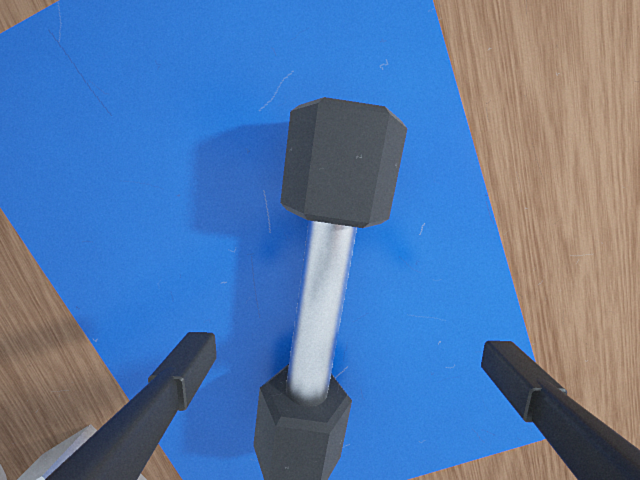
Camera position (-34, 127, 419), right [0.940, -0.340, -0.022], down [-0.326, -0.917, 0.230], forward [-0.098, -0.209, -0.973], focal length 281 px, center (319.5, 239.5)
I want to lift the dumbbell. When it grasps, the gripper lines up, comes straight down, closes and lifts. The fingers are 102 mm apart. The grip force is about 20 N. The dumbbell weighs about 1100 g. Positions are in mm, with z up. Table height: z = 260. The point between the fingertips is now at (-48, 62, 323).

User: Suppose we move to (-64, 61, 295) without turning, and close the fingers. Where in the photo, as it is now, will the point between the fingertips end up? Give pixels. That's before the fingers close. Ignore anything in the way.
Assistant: (313, 325)

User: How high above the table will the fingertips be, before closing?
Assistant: 35 mm

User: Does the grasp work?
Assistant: No.
